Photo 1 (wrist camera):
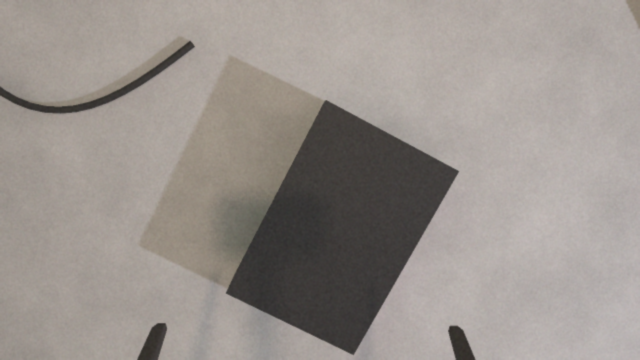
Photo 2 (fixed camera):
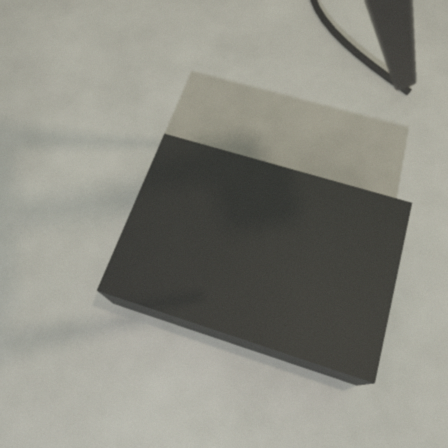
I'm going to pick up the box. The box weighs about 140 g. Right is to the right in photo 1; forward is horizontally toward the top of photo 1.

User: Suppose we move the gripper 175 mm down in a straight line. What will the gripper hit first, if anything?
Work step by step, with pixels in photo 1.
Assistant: Path of the gripper's tip: (308, 327) to (310, 208)
Height above the table: 207 mm to 32 mm
After 170 mm, a finger hits the box at (378, 212).
Answer: The box
